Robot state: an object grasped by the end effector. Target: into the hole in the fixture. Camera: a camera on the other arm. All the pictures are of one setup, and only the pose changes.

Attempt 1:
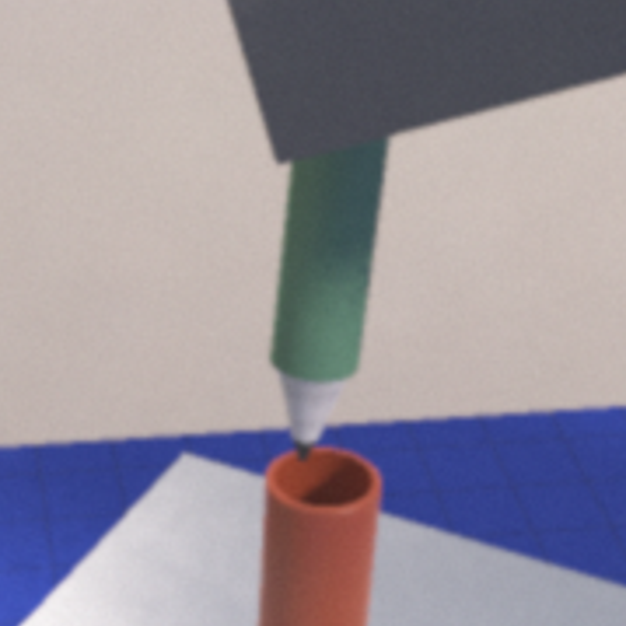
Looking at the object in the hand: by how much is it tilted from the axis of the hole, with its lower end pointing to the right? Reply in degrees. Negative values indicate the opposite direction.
-3

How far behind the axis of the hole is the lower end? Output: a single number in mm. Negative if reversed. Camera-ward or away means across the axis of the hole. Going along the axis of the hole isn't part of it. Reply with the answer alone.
-8.6

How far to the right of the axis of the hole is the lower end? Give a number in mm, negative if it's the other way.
-3.3

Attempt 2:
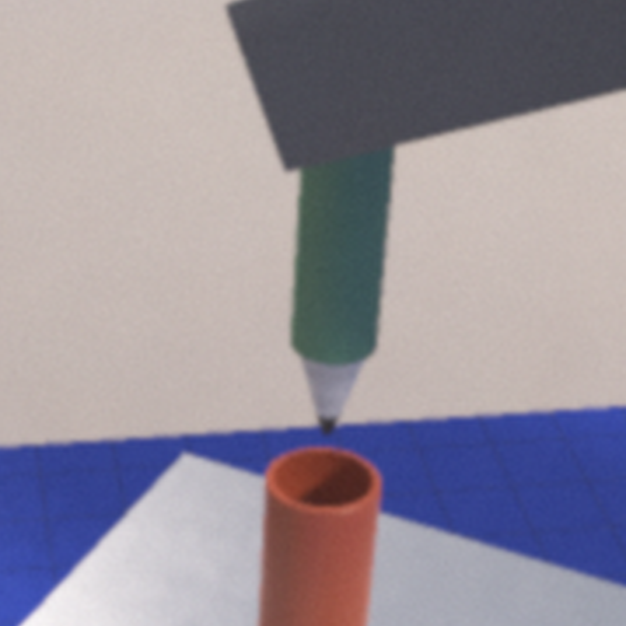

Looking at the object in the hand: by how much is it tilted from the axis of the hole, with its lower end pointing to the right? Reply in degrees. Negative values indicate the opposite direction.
0

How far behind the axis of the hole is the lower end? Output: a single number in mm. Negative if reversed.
0.0

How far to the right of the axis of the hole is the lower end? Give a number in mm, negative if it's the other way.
0.0

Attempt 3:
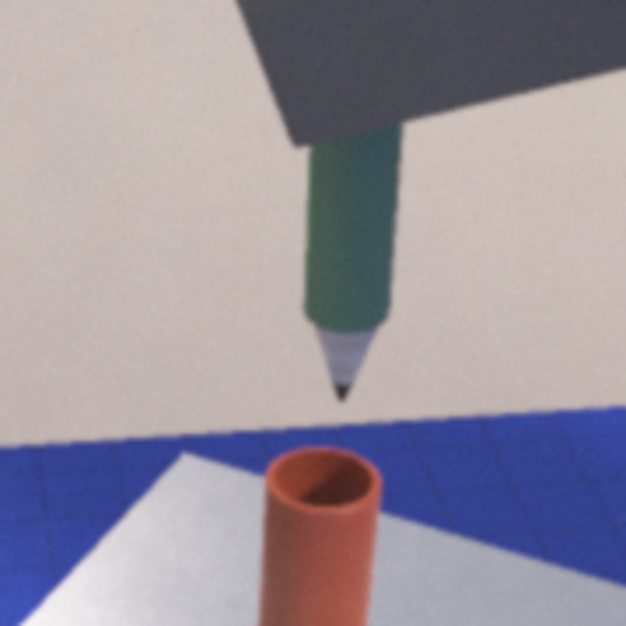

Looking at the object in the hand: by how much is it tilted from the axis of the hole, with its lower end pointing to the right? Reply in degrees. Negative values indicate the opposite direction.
1

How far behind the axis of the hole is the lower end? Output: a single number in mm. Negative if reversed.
5.1

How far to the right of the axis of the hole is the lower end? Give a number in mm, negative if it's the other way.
1.8

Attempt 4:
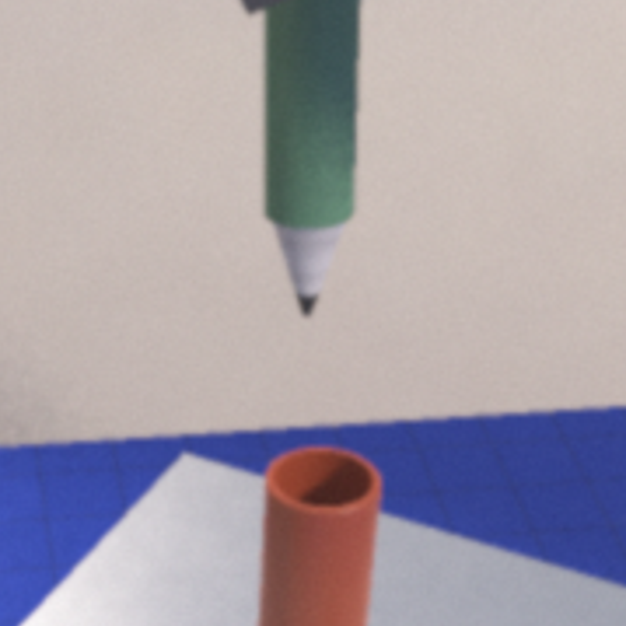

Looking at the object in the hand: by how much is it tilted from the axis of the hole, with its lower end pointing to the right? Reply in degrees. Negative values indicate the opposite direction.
2

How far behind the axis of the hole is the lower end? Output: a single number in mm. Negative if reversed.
1.9

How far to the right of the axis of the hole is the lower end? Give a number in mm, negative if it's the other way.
-4.0

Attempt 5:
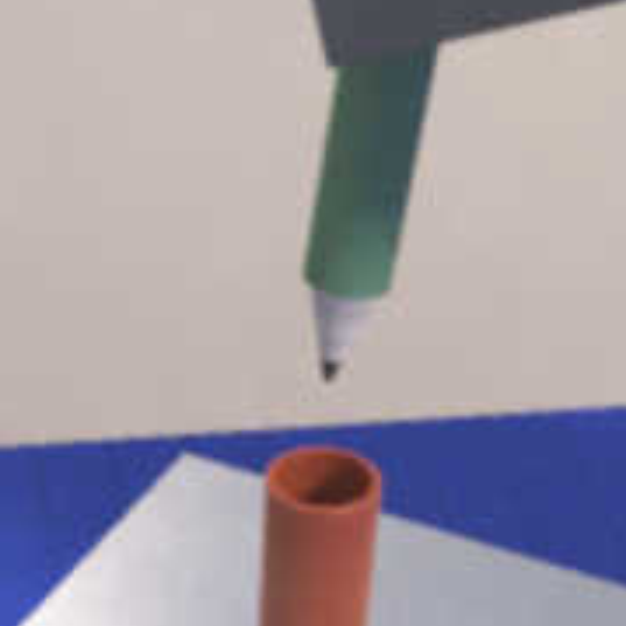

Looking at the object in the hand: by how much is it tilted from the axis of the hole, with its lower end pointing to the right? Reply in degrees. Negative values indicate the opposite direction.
-6

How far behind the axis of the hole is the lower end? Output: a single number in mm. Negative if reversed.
-3.0

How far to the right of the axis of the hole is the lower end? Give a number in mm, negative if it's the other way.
-0.5

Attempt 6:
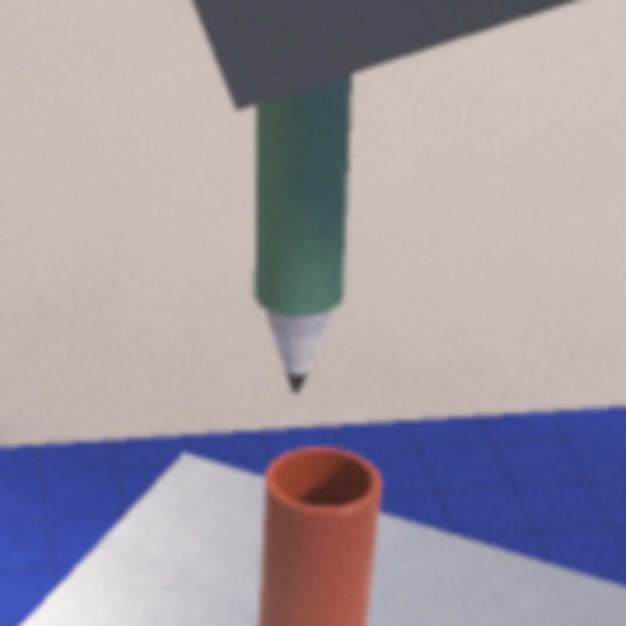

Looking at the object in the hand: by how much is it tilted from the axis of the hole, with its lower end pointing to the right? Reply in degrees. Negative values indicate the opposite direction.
2

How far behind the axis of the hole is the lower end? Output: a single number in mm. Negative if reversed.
-0.8

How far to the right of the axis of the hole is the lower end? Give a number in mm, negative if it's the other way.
-4.9

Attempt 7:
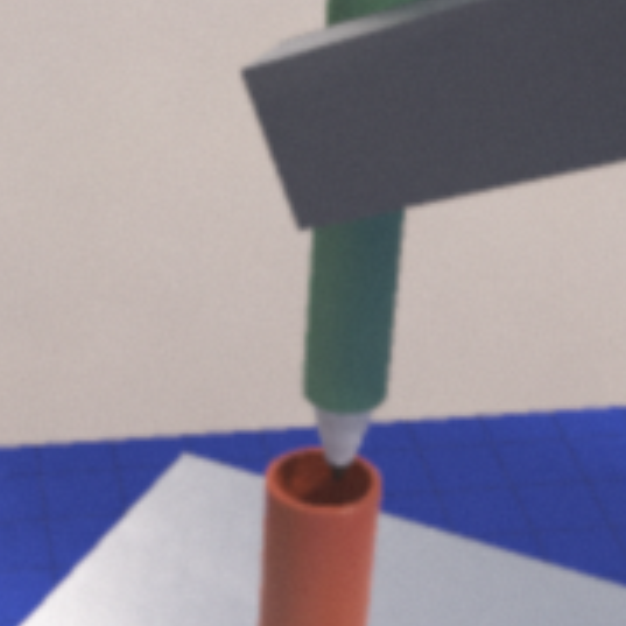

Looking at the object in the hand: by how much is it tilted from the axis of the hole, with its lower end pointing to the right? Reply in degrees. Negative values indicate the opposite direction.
0

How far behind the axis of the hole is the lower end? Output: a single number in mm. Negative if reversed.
-0.1

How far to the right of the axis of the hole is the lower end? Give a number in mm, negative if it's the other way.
2.1

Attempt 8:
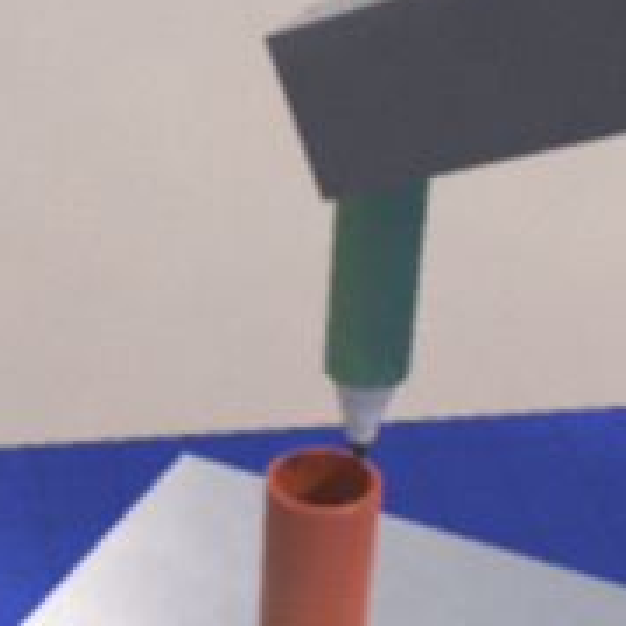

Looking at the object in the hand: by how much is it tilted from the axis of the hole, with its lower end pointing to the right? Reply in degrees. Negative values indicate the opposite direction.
0

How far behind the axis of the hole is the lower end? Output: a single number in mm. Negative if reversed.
-0.5

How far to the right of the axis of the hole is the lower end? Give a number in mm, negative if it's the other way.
4.9
